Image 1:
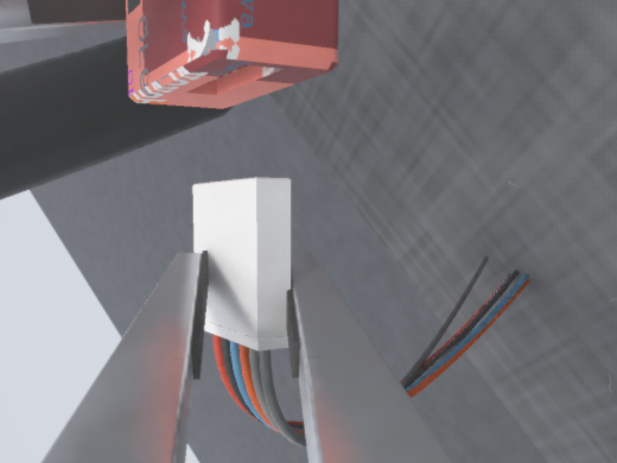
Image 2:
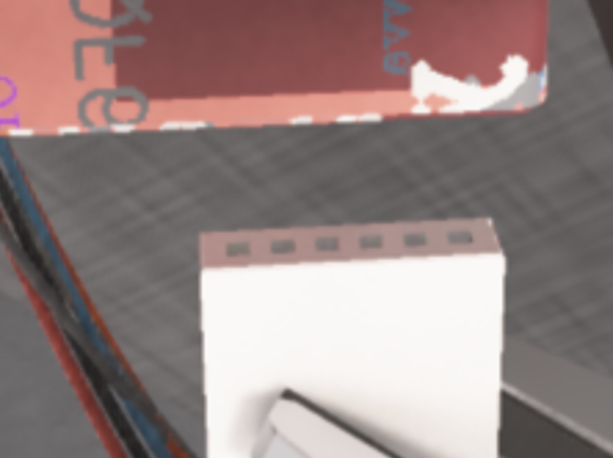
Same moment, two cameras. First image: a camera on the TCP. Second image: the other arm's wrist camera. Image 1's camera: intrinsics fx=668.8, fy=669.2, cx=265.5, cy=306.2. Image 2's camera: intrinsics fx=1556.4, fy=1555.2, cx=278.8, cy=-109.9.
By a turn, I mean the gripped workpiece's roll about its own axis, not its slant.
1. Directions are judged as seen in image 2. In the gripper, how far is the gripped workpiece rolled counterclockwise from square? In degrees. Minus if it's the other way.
26
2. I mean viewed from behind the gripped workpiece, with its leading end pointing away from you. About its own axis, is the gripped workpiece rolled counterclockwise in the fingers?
No
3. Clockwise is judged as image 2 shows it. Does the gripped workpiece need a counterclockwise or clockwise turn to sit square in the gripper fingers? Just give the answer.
Clockwise
